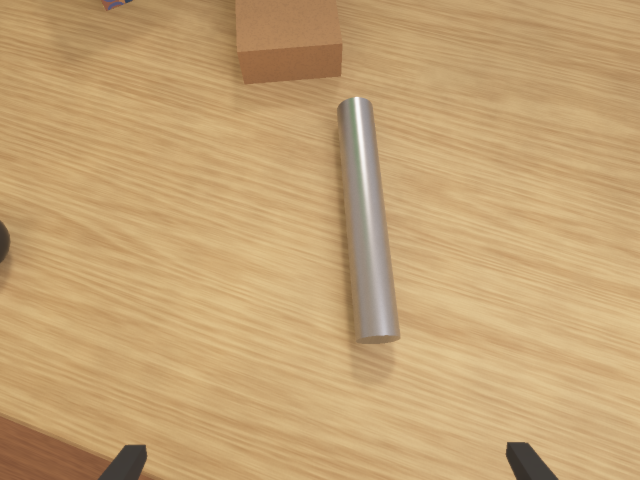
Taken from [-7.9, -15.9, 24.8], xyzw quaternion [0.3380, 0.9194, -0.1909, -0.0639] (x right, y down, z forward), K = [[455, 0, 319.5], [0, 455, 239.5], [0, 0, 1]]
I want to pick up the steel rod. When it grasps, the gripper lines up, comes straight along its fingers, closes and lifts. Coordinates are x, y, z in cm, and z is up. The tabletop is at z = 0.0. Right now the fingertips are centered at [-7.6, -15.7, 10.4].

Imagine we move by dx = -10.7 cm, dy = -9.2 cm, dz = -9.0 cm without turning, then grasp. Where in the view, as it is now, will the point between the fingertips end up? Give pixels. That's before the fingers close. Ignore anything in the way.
[362, 185]

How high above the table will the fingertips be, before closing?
1.4 cm

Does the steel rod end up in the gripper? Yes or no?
Yes

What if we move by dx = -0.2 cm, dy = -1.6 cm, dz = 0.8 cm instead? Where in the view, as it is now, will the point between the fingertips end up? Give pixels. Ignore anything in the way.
[295, 397]

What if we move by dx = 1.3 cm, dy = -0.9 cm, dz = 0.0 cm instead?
[268, 455]

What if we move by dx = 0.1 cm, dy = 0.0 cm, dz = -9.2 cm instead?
[324, 445]

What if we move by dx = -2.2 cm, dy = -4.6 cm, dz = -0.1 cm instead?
[286, 287]

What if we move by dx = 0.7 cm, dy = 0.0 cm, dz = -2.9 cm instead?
[310, 460]

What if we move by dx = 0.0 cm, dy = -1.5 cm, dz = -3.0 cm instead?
[298, 411]

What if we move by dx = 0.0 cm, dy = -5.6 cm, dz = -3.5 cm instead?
[234, 329]
